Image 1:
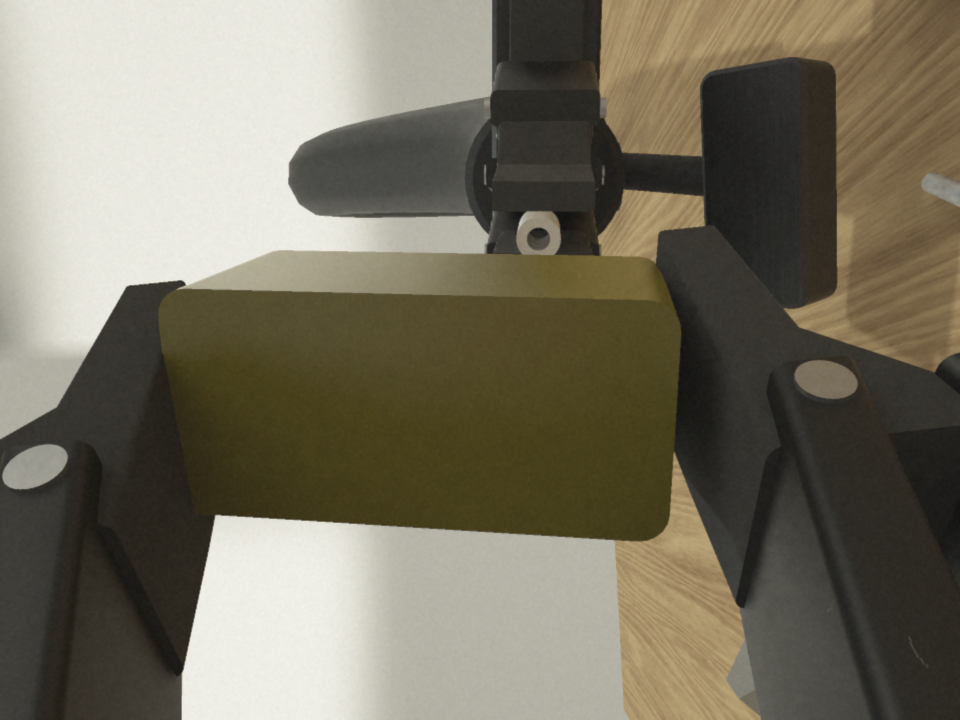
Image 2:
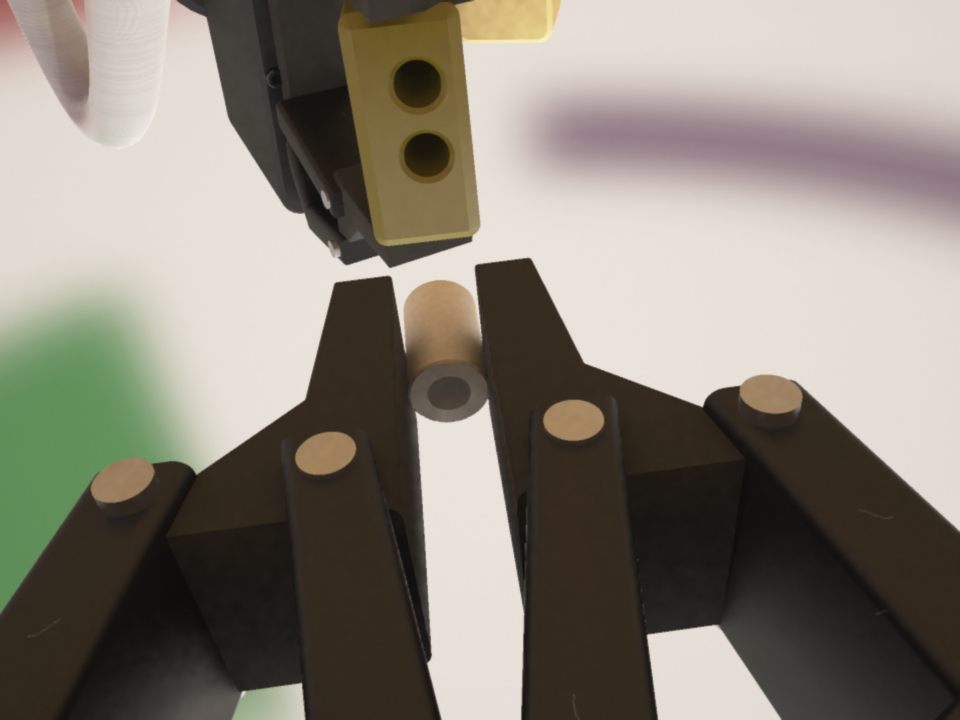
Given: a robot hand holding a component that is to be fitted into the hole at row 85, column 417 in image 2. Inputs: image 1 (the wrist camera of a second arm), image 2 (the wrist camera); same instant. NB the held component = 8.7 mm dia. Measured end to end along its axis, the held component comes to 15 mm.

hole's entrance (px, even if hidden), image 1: (541, 329)
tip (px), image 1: (538, 239)
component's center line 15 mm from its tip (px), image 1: (539, 228)
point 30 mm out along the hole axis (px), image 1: (555, 282)
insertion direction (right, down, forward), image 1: [-0.14, 0.27, -0.95]
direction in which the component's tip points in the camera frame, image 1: [-0.07, 0.29, -0.95]
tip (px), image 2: (439, 310)
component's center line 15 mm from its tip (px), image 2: (448, 390)
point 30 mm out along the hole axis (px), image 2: (420, 142)
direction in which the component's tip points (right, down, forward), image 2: [-0.10, -0.61, 0.79]
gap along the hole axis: 0.0719 m
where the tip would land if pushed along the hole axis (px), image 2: (426, 115)
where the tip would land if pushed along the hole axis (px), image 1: (492, 321)

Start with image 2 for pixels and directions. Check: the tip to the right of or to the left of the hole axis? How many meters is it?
right, 0.0013 m

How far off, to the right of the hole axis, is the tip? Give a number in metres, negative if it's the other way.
0.0013

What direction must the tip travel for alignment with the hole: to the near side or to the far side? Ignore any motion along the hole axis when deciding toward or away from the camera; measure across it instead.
near side

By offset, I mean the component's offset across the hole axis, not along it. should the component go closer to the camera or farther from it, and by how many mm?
closer to the camera, 5.7 mm

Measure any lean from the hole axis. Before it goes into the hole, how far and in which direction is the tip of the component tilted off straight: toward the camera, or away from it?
4° toward the camera

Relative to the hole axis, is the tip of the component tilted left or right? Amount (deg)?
left, 1°
